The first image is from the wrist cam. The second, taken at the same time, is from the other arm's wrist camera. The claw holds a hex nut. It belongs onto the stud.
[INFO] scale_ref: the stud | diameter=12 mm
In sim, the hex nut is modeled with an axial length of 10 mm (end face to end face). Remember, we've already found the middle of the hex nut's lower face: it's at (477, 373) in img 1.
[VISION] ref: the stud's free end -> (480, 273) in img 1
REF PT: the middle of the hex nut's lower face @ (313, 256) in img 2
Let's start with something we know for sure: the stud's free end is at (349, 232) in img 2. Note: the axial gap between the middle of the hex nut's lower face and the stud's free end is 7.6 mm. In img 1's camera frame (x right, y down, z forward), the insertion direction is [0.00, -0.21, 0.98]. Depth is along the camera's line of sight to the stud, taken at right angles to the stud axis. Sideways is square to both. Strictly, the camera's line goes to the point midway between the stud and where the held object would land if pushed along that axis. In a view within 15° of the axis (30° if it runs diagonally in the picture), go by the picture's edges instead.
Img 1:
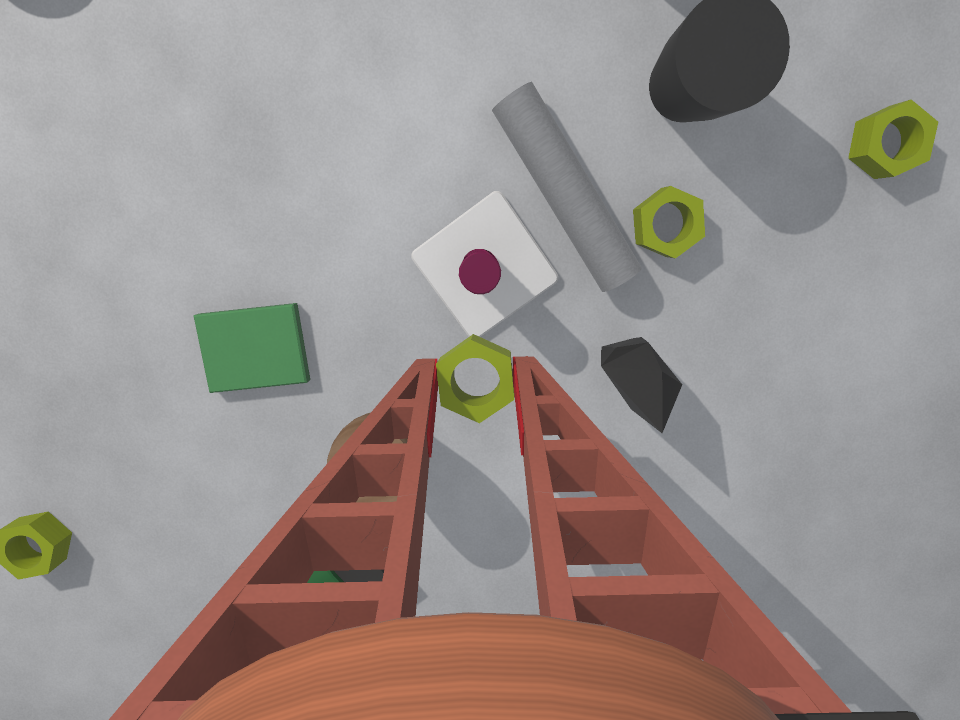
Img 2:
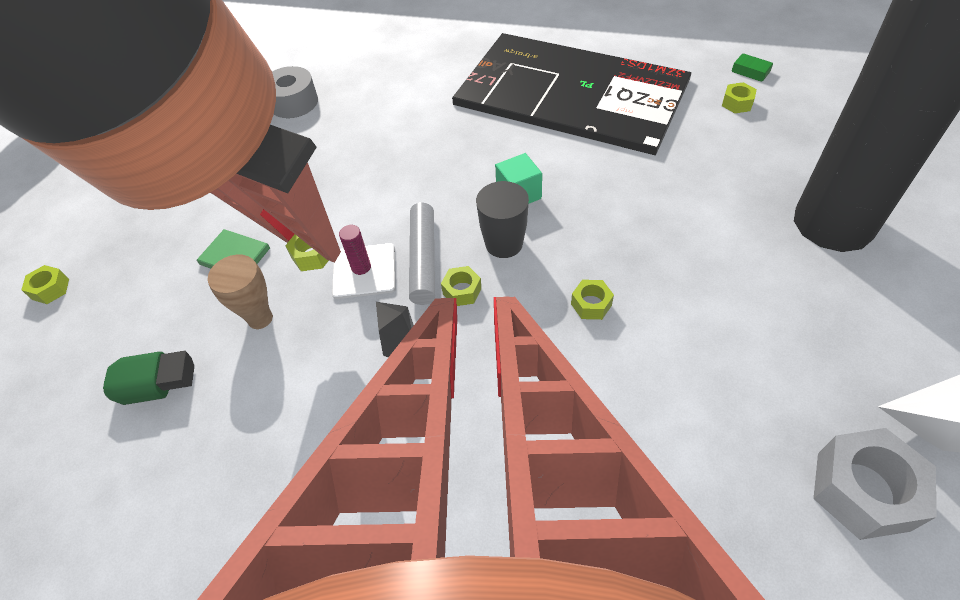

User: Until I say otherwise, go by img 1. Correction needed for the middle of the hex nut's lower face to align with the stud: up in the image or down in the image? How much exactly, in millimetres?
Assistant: up, 27 mm

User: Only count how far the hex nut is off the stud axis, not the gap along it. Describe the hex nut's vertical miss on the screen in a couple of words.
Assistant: Too far down

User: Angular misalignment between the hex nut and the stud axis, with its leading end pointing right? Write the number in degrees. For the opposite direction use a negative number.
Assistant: +3

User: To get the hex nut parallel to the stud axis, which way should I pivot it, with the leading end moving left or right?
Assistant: left
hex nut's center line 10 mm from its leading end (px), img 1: (475, 381)
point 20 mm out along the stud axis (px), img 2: (340, 205)
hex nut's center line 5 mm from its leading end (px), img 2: (310, 249)
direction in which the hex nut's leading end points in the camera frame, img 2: [0.10, 0.62, 0.78]
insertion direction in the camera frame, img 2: [0.06, 0.59, 0.81]
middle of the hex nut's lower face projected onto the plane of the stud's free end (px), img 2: (317, 265)
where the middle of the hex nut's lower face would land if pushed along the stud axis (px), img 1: (477, 367)
